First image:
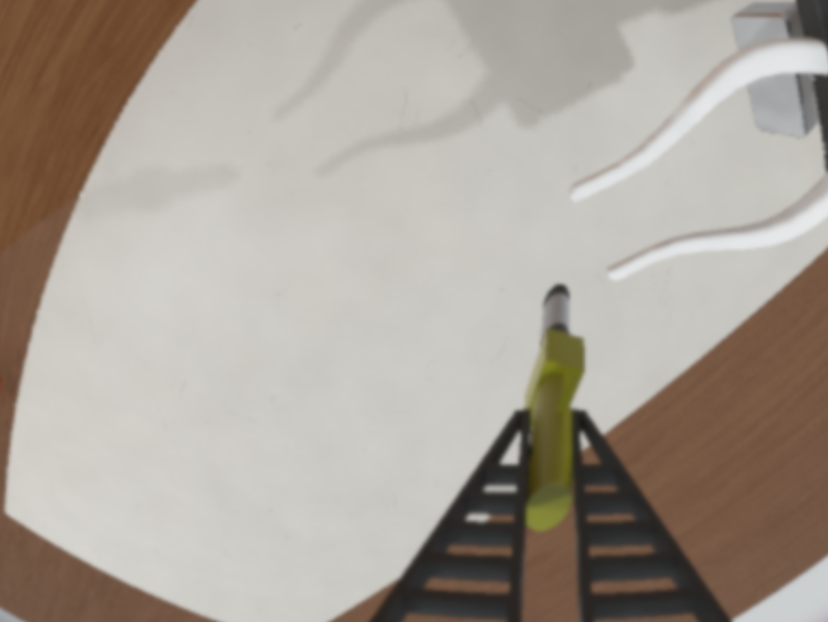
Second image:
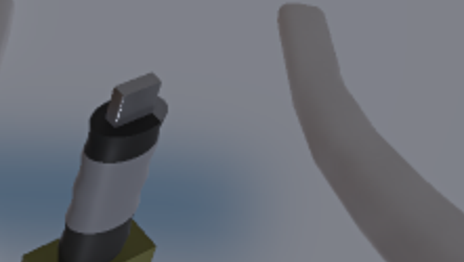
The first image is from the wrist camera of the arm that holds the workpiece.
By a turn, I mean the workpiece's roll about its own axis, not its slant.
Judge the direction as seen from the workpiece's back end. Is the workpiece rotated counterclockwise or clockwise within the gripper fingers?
Clockwise

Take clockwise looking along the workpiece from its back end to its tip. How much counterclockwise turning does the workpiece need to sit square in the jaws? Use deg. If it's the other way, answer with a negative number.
16

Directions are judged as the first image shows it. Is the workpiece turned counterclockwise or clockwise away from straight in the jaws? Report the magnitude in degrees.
Clockwise, 16°

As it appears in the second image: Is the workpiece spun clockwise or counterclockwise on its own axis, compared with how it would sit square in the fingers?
Counterclockwise
